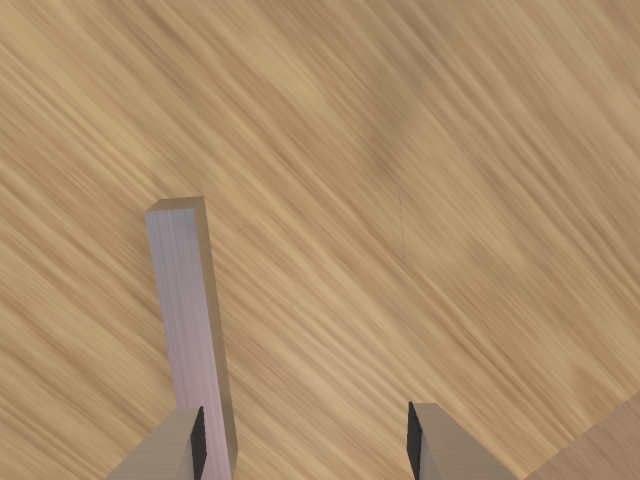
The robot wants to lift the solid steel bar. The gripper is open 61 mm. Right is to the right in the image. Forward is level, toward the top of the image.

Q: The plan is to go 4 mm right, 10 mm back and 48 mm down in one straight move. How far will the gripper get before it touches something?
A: All the way
